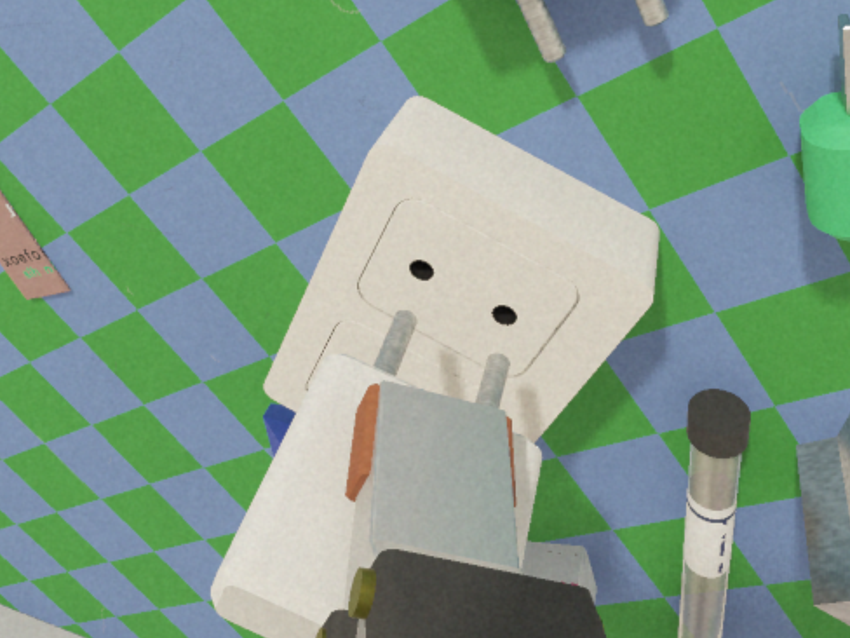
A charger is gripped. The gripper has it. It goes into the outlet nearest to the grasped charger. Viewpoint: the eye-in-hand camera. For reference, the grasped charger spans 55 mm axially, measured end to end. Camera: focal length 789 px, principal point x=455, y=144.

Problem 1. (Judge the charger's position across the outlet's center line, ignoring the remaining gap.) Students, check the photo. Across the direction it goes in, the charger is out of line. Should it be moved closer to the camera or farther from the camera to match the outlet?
Farther

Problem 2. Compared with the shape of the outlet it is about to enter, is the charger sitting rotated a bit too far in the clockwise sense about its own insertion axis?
No

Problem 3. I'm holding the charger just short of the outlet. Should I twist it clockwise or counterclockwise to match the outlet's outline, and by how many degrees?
Clockwise, 2 degrees.

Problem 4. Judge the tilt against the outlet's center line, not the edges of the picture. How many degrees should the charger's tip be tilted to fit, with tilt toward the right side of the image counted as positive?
2°

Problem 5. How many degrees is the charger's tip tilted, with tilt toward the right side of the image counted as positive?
-2°

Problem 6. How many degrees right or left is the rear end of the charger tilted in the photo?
2° right.

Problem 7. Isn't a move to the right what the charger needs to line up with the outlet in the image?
No

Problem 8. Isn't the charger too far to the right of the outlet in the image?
Yes

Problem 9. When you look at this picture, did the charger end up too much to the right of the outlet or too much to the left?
right

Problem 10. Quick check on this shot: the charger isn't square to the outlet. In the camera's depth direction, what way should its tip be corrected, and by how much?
Away from the camera, 4°
